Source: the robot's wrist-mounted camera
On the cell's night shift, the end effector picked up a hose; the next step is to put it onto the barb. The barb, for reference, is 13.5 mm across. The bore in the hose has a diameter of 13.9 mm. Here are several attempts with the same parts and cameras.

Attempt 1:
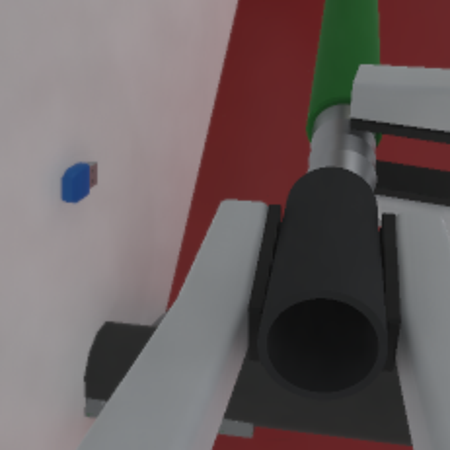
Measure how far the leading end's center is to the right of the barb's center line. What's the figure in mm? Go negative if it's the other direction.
-1.5

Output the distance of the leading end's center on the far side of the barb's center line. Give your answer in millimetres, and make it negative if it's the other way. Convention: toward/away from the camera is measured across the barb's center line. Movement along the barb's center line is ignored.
-1.0

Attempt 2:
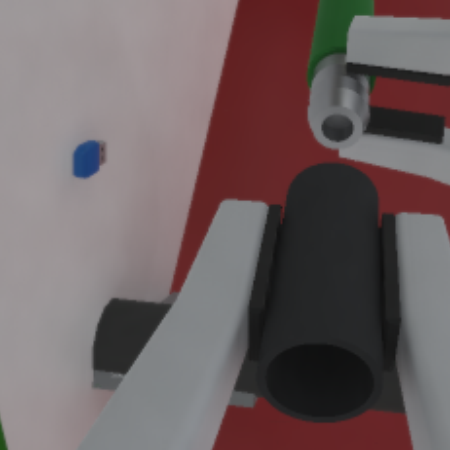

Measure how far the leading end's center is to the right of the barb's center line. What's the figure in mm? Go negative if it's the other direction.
0.0

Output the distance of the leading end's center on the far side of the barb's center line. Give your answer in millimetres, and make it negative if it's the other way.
-0.2

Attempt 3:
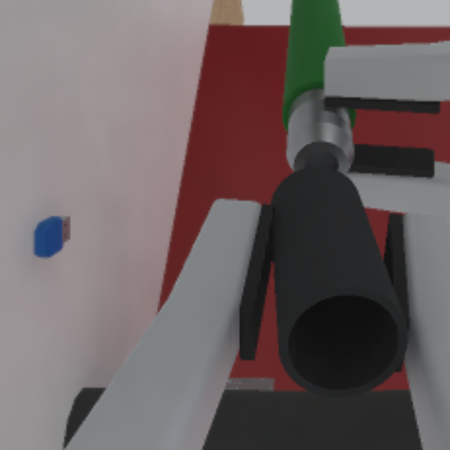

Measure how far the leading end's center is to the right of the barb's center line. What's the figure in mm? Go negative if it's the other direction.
-1.2

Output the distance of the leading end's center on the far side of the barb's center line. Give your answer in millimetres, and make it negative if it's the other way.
+2.6

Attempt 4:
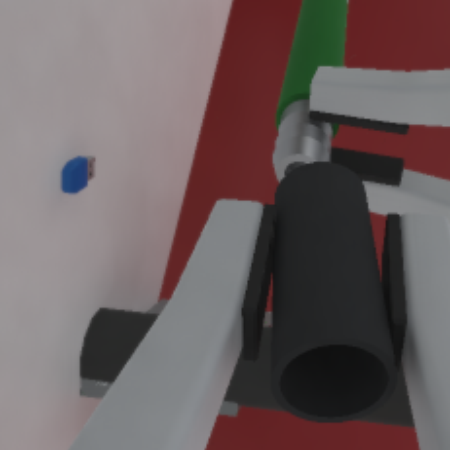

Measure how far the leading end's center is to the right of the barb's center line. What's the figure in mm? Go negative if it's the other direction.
+4.8

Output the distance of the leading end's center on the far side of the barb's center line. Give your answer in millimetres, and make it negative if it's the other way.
-15.5

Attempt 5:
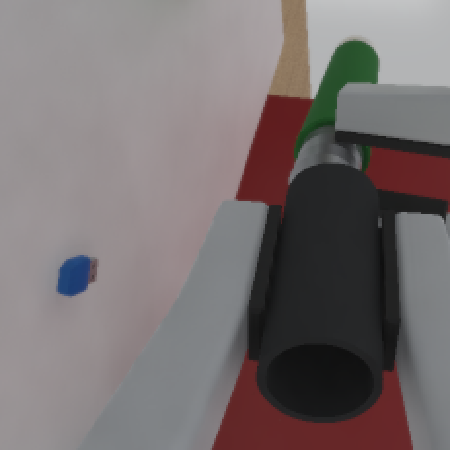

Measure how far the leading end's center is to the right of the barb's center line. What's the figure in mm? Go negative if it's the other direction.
+2.1

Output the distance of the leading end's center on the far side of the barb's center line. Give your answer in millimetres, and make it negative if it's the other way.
-1.7
